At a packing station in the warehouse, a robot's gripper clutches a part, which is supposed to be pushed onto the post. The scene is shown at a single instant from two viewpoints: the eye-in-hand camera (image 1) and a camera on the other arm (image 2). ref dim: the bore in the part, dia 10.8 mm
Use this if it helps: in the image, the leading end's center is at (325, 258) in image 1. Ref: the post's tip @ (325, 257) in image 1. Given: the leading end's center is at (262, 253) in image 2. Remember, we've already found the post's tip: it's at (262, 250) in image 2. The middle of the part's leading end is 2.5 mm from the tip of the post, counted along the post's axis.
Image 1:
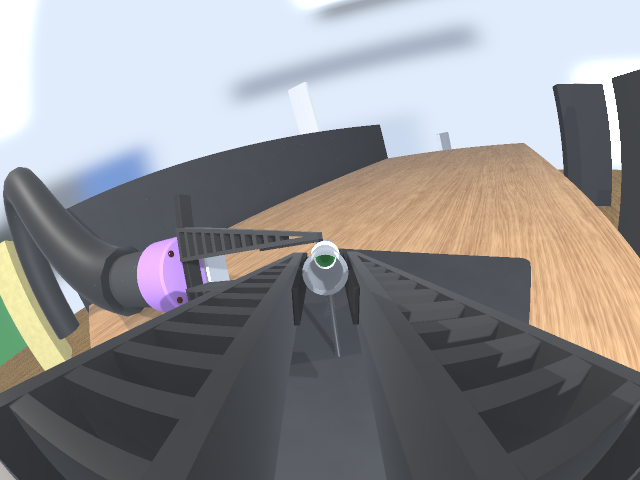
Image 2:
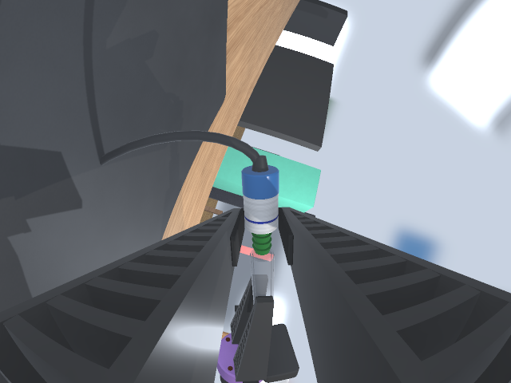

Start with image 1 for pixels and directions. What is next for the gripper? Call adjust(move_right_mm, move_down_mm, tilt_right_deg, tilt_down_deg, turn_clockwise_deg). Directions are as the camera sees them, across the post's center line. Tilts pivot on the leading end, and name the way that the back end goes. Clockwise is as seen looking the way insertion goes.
adjust(0.0, 0.0, 0, 0, 0)
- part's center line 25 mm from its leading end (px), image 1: (325, 263)
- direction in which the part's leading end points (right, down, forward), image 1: [-0.01, -0.03, 1.00]
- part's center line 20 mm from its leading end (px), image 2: (262, 278)
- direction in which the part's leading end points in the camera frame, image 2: [-0.02, -0.91, -0.41]
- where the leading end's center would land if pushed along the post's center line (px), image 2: (262, 250)
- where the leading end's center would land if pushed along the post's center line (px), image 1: (325, 257)
